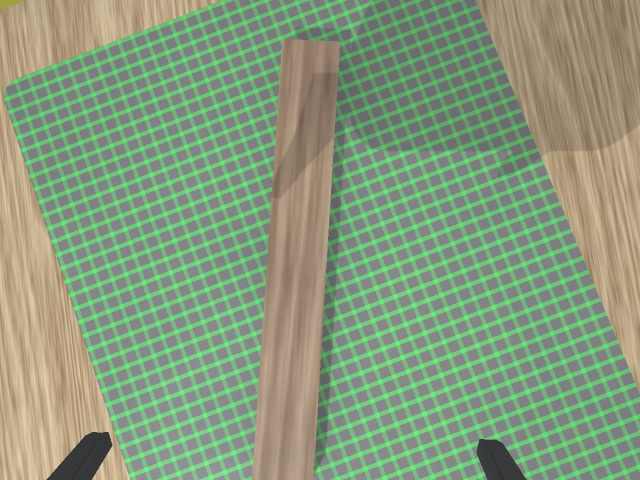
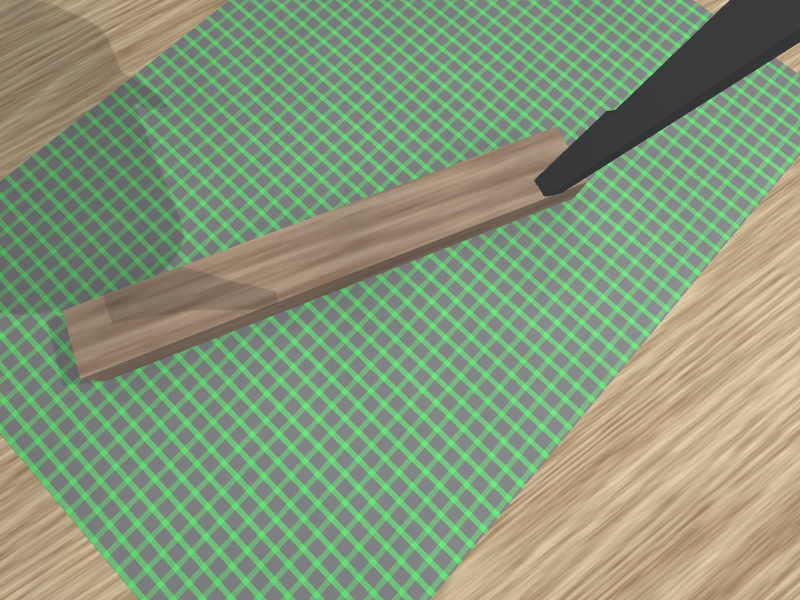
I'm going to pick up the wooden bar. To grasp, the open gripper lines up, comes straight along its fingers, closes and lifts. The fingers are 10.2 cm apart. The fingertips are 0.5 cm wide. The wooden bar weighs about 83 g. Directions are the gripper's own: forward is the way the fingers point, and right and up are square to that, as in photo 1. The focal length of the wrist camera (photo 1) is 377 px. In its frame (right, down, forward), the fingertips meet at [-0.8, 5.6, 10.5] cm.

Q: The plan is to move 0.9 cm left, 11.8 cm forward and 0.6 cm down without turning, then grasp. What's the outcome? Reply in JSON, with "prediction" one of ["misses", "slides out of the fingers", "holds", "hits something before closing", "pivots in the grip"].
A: {"prediction": "holds"}
